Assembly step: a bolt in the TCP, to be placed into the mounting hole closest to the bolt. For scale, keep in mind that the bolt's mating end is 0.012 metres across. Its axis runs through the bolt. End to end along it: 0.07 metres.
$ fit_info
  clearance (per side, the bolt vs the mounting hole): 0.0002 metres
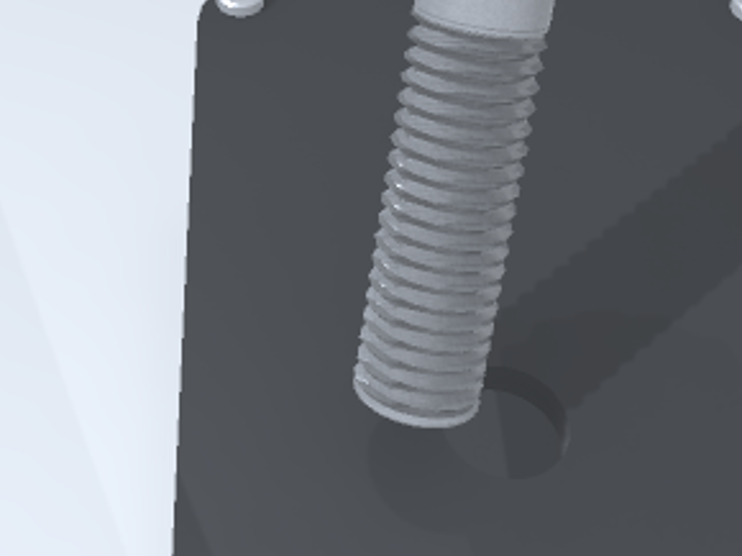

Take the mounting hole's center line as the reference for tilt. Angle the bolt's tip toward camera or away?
away
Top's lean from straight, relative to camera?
28° away from the camera.
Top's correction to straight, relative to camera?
28° toward the camera.
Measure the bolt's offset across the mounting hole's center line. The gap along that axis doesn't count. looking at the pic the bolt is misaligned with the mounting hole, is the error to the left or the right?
to the left
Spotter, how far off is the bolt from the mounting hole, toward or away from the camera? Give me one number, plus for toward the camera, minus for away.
+5 mm
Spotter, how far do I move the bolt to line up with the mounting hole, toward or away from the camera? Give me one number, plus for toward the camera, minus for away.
-5 mm
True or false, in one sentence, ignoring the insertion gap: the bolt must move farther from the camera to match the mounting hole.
True, it must move farther from the camera.
